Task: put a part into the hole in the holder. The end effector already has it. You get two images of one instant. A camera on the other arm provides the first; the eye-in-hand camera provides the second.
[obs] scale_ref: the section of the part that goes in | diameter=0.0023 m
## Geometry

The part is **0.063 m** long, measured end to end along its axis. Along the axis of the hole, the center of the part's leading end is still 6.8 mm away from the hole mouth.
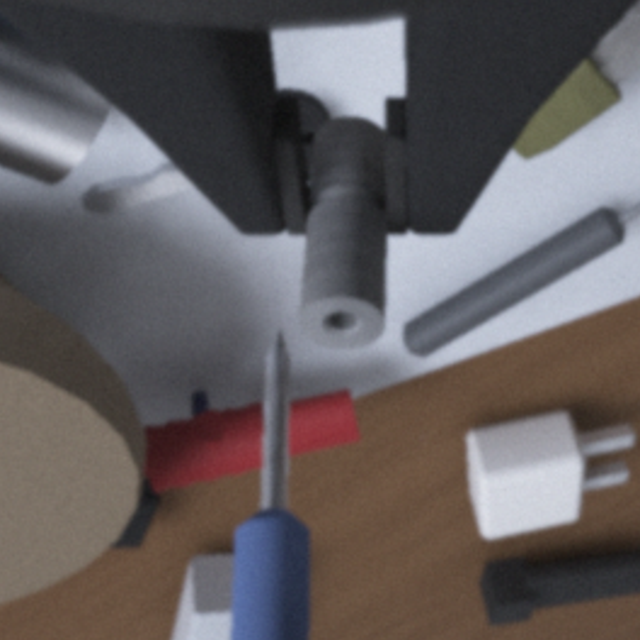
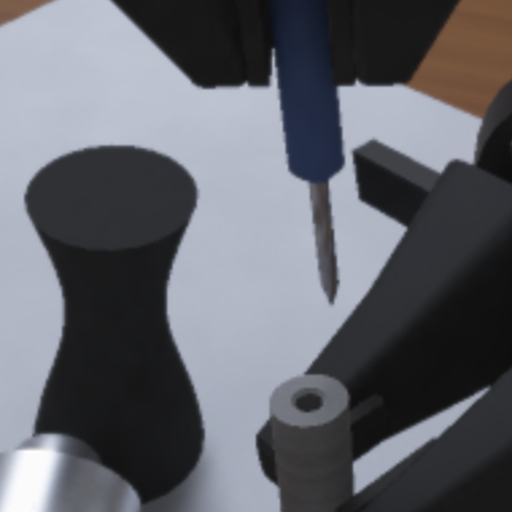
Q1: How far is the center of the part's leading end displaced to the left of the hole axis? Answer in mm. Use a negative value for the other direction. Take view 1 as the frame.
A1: 6.4
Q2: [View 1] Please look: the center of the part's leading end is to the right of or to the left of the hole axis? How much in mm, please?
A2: Left, 6.4 mm
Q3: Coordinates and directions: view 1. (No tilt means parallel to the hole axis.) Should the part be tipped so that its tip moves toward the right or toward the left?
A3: Its tip should move toward the right.
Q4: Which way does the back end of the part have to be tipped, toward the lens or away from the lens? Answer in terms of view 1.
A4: Toward the lens
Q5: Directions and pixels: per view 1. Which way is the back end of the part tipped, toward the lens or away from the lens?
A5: Away from the lens
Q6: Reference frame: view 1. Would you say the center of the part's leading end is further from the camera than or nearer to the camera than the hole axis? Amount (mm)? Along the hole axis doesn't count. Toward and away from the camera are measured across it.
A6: Nearer, 7.5 mm
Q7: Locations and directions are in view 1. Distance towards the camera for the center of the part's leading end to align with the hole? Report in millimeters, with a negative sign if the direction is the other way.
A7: -7.5
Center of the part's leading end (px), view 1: [279, 330]
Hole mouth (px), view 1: [342, 324]
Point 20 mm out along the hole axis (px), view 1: [332, 491]
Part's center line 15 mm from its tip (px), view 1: [275, 470]
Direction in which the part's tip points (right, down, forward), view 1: [-0.05, -0.83, 0.56]
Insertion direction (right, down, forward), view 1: [0.00, -0.78, 0.62]
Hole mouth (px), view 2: [308, 399]
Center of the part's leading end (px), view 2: [332, 304]
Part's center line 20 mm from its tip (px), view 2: [317, 170]
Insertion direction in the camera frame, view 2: [0.04, 0.89, 0.46]
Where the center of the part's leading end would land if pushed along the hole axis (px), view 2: [335, 349]
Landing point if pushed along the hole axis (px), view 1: [284, 275]
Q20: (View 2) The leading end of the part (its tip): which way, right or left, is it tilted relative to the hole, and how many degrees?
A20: Right, 2°
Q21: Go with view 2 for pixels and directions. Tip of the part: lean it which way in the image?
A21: Left
